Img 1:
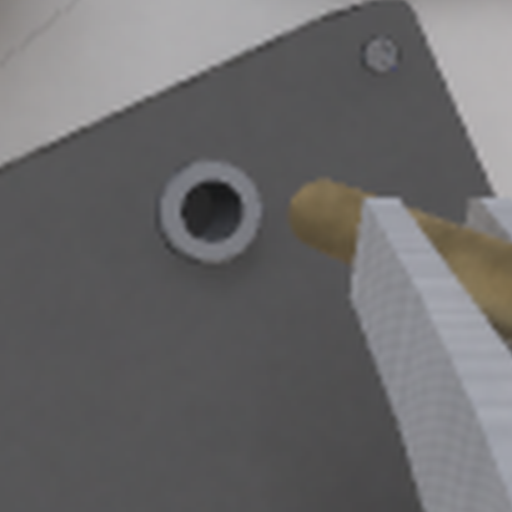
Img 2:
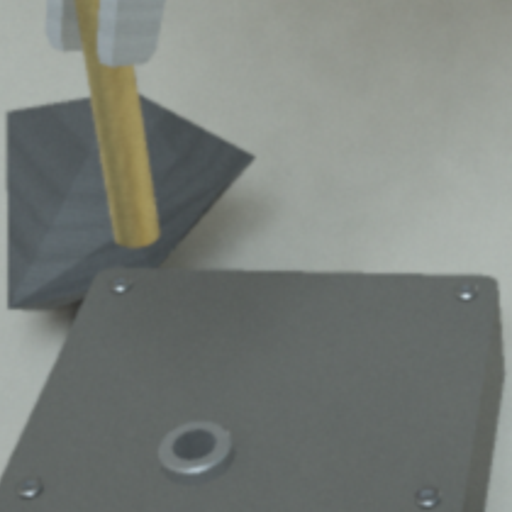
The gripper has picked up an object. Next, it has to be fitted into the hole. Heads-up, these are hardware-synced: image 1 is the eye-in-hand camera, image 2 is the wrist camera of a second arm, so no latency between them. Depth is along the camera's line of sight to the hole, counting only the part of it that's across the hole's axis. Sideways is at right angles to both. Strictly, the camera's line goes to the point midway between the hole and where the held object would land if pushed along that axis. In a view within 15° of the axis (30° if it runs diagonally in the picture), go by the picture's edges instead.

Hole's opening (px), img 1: [212, 211]
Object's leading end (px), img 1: [321, 214]
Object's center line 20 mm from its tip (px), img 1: [389, 241]
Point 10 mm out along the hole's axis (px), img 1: [233, 212]
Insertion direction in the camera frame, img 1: [0.00, -0.05, 1.00]
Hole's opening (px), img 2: [194, 444]
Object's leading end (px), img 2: [137, 235]
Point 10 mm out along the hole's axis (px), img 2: [182, 397]
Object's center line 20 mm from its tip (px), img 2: [116, 108]
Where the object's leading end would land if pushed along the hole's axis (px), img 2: [189, 444]
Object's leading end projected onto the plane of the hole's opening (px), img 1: [219, 208]

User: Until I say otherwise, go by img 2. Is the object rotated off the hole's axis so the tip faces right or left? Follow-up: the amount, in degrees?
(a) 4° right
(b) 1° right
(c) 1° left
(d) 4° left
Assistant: d

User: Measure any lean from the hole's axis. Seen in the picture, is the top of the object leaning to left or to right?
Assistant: right

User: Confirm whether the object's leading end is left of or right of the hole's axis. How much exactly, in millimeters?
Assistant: 0.7 mm left

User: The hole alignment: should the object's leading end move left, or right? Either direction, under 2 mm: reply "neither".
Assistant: neither

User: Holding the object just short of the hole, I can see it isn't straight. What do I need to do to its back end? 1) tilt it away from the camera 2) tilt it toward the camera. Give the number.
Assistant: 2
